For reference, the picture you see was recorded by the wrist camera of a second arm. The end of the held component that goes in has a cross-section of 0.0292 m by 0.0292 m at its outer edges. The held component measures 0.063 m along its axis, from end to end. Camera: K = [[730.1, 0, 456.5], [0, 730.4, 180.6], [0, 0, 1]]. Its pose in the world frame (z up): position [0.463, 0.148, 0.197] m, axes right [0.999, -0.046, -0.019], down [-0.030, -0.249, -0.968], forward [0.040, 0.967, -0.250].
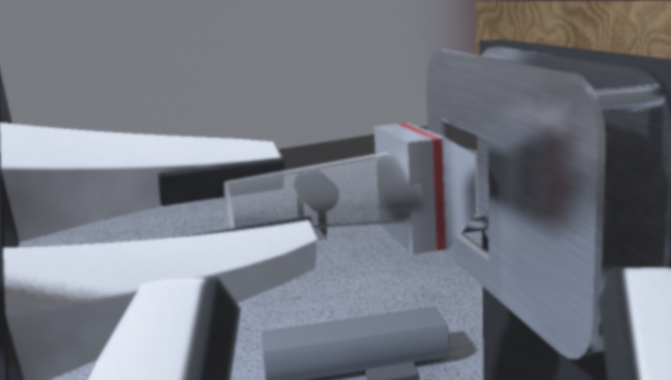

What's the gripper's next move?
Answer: Move the held component 2.2 mm toward the bottom of the picture and 12.0 mm further from the camera. Then push it straight in.
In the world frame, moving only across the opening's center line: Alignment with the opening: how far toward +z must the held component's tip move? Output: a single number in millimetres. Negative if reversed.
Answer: -5.3
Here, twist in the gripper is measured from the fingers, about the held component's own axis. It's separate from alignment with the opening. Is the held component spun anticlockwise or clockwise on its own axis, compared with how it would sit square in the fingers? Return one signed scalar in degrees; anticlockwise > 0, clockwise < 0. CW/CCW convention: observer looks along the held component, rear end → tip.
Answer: 28
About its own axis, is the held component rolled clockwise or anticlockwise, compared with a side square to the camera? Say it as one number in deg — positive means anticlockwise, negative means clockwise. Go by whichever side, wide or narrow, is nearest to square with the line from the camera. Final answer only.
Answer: -14
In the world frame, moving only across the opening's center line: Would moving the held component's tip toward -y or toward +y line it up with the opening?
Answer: +y
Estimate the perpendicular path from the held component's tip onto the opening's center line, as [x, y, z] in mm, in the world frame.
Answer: [-3.7, 10.3, -5.3]
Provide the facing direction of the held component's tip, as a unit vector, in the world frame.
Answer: [0.94, 0.34, 0.00]
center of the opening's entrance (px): (463, 186)
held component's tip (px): (463, 178)
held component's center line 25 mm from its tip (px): (377, 189)
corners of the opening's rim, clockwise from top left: (442, 122), (486, 140), (487, 256), (444, 224)
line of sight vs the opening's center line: 68°
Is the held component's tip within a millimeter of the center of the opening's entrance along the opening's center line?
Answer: no
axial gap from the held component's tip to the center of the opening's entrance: 4.4 mm
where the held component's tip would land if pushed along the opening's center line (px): (478, 176)
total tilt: 0°
